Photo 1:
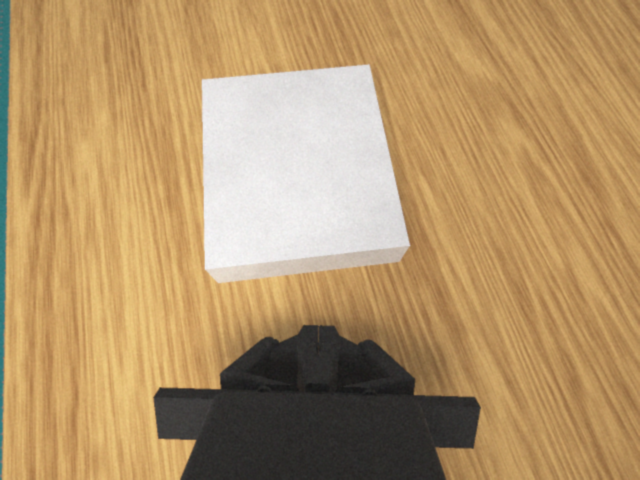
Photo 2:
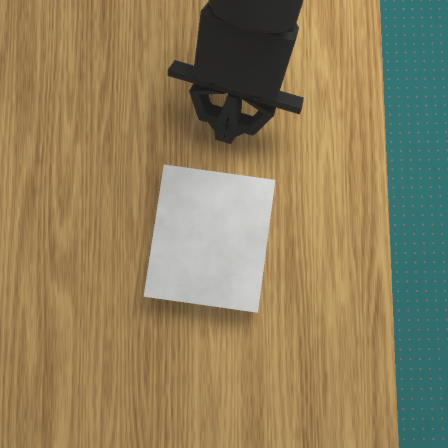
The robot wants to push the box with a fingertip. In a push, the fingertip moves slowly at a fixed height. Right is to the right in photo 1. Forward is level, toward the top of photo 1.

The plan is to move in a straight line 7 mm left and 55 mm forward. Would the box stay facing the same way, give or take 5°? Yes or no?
Yes
